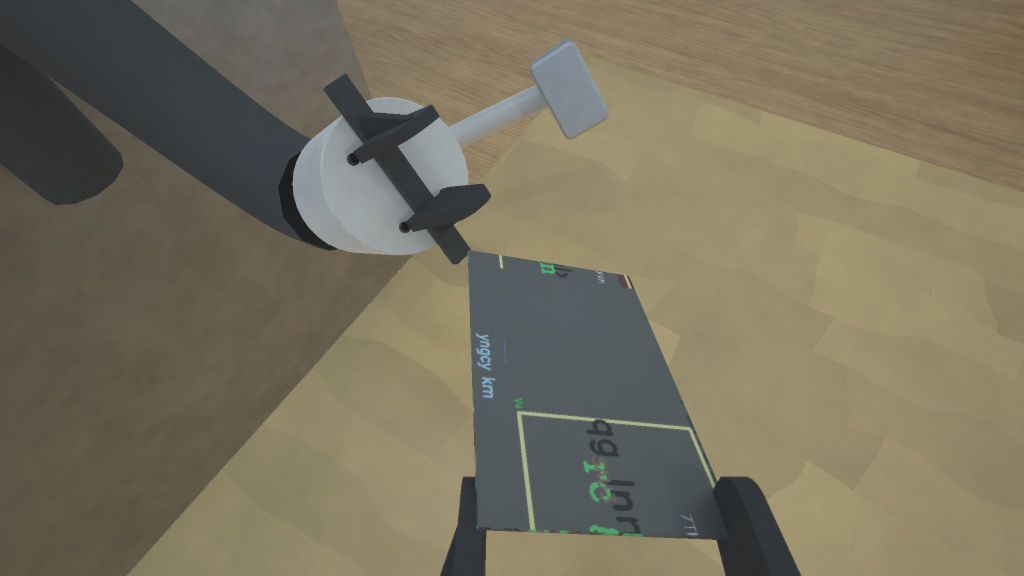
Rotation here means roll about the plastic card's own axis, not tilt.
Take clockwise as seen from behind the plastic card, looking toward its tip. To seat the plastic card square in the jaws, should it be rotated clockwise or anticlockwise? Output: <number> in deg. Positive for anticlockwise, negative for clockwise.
14
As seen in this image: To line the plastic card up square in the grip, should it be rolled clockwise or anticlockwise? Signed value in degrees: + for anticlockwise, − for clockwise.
14
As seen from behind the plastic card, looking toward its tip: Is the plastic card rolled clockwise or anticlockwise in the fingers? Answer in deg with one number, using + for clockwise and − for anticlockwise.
14
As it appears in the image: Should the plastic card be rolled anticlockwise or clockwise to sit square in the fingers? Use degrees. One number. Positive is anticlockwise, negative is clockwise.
14
